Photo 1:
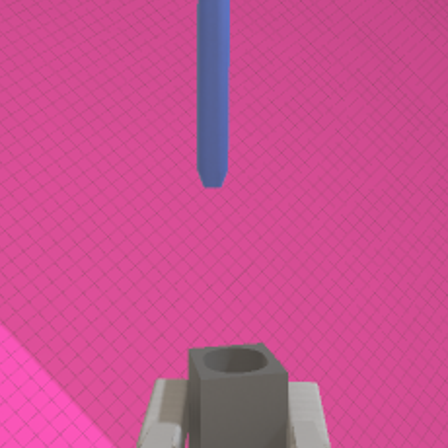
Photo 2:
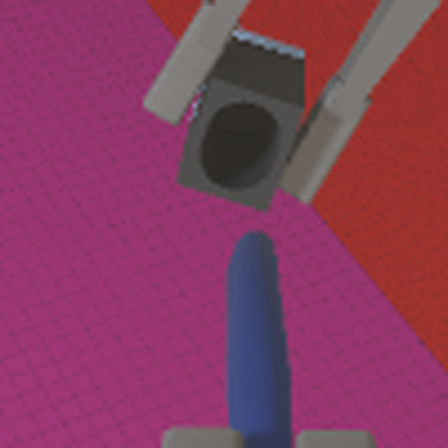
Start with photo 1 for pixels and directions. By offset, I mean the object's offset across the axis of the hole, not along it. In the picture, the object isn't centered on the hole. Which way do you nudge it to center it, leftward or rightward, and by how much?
Rightward, 5.4 mm
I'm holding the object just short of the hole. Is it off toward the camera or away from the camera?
It's off away from the camera.
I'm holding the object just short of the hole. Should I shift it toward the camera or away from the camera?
I should shift it toward the camera.
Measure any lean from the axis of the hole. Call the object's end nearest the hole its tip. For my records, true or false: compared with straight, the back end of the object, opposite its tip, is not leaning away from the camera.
True
